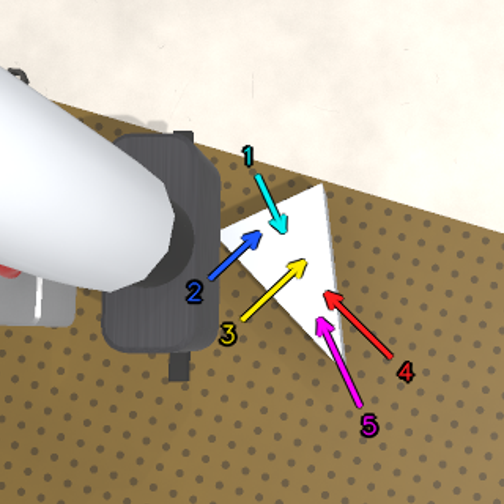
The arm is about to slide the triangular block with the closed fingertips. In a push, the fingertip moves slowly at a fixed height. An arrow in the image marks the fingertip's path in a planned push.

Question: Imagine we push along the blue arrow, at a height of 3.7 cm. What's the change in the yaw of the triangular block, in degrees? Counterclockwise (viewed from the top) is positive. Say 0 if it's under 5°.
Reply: -28
